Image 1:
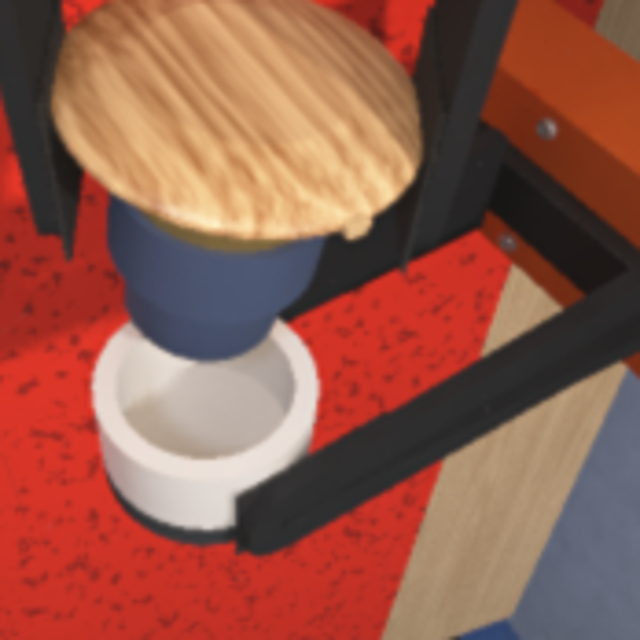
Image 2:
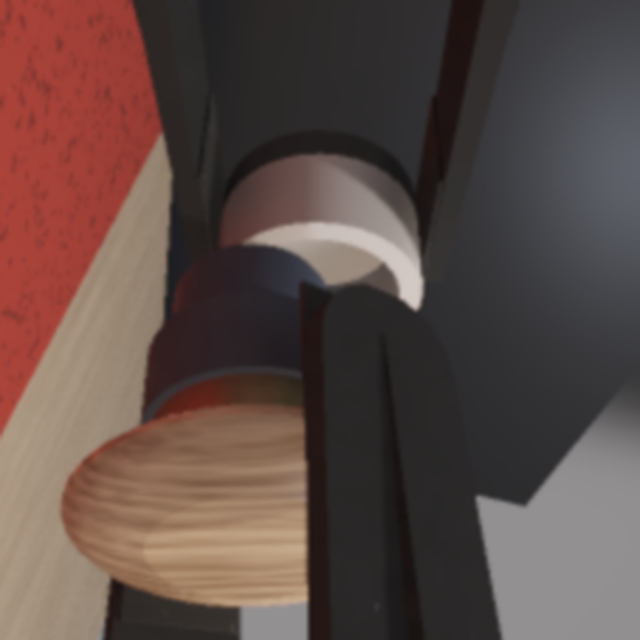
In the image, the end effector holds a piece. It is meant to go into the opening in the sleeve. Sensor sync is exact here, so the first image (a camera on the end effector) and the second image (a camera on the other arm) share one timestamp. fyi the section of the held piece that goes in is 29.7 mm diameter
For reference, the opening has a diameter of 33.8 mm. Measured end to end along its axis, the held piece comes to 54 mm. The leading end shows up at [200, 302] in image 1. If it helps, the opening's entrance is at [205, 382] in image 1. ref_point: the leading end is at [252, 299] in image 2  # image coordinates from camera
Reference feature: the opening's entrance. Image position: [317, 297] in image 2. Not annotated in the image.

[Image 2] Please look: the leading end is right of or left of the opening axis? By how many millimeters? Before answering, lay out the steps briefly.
Leading end at [252, 299], opening at [317, 297]
Gap along the axis ≈ 6.5 mm
Pushed straight in, it lands at [254, 273]
Its miss has a component of 63.7 px left
Scale that way ≈ 4.97 px/mm
Offset = 63.7 / 4.97 = 12.8 mm
Answer: 12.8 mm left
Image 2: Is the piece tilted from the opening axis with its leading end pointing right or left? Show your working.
Leading end at [252, 299]
50 mm back along its center line: [254, 531]
If it were straight, that would be at [232, 546]
The difference has a component of 22.5 px right
At about 6.43 px/mm, that's 22.5 / 6.43 = 3.5 mm
Its tail end leans asin(3.5 / 50) = 4° that way, so its leading end points left
Answer: left
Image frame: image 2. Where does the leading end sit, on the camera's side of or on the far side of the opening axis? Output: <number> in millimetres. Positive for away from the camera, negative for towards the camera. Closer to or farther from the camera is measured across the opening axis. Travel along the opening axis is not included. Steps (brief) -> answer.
Image 2: leading end at [252, 299], opening at [317, 297]
Image 1: leading end at [200, 302], opening at [205, 382]
Let g be the gap along the axis, d the offset away from image 2's camera, and s the offset to the right in image 2
s ≈ -12.8 mm
In image 2 it looks 0.7 mm out along the axis: 0.78 g + 0.63 d + 0.03 s = 0.7
In image 1 it looks -0.9 mm across the axis (right is positive): -0.87 d + 0.49 s = -0.9
Solving: g = 6.4 mm, d = -6.2 mm
Answer: -6.2
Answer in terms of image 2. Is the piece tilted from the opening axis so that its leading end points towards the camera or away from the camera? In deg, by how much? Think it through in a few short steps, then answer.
Leading end at [252, 299]
50 mm back along its center line: [254, 531]
If it were straight, that would be at [232, 546]
The difference has a component of 13.2 px towards the camera
At about 2.35 px/mm, that's 13.2 / 2.35 = 5.6 mm
Its tail end leans asin(5.6 / 50) = 6° that way, so its leading end points away from the camera
Answer: 6° away
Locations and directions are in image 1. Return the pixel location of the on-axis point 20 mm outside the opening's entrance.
[205, 314]
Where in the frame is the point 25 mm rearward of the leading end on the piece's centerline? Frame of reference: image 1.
[218, 208]
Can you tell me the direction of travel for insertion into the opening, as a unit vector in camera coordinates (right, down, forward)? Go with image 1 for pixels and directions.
[-0.01, 0.58, 0.81]
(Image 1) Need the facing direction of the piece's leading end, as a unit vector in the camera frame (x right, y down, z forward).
[-0.15, 0.57, 0.81]
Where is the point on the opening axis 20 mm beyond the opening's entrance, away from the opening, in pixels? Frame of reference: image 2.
[315, 378]
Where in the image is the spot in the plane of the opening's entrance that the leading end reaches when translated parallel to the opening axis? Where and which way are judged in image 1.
[200, 324]
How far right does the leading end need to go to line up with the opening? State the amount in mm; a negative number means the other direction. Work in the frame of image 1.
0.9
